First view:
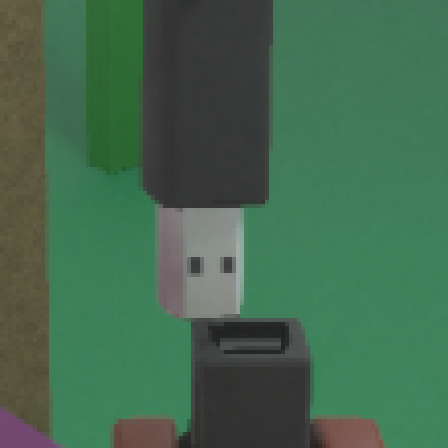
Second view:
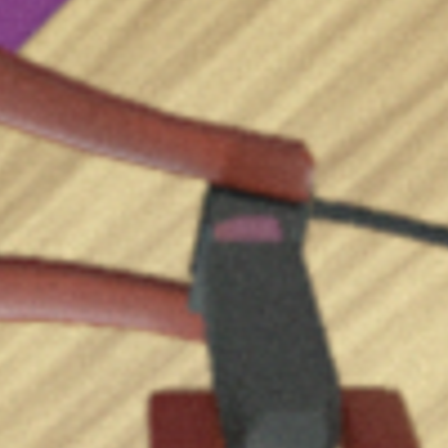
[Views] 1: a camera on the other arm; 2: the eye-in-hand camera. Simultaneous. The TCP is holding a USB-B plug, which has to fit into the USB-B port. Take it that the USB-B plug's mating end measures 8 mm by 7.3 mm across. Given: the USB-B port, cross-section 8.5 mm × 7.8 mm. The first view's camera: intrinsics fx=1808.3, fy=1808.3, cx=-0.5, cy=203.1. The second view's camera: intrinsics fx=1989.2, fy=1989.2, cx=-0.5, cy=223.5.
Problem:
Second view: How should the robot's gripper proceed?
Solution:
Tilt the USB-B plug's rear end 10° to the left, pivoting on its tip. Turn it 11° clockwise, as seen from its rear end. Move the USB-B plug 5 mm away from the viewer. Then push it straight in.
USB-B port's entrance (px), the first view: (250, 337)
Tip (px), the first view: (202, 311)
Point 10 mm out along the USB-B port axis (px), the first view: (253, 249)
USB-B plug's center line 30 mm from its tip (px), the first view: (205, 24)
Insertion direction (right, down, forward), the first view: [0.02, 0.94, 0.35]
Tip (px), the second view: (244, 247)
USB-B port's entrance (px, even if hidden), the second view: (238, 278)
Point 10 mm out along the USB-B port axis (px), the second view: (229, 306)
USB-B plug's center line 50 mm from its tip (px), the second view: (283, 431)
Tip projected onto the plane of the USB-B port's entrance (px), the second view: (247, 239)
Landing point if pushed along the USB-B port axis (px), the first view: (201, 337)
